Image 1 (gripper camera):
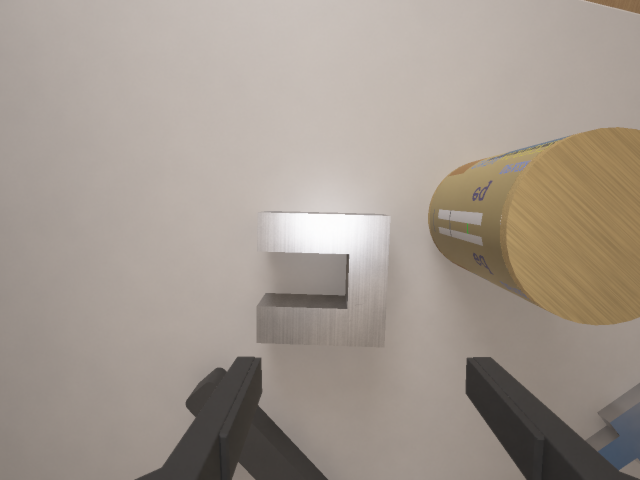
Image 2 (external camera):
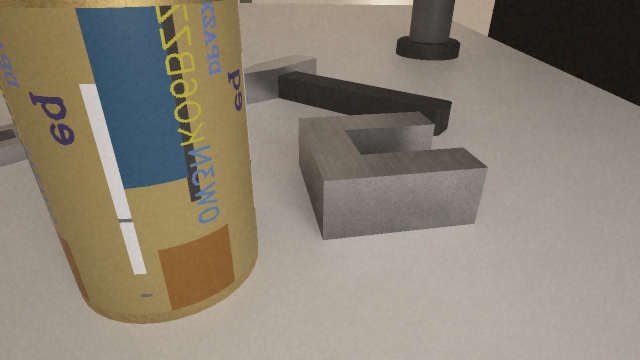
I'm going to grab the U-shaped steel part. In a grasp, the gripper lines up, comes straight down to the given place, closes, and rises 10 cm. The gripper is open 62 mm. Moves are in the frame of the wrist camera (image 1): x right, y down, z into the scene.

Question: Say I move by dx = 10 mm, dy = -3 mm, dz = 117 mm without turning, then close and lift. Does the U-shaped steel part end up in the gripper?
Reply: No

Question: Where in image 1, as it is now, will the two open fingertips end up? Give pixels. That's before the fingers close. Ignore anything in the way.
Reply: (307, 302) and (406, 302)

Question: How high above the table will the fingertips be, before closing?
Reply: 25 mm

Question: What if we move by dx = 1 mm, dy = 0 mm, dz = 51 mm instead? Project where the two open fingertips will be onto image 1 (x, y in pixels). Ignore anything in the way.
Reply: (282, 332) and (421, 332)

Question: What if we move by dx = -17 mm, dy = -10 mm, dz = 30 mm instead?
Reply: (230, 321) and (390, 321)

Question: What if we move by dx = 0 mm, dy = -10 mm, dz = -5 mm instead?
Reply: (259, 348) and (472, 348)
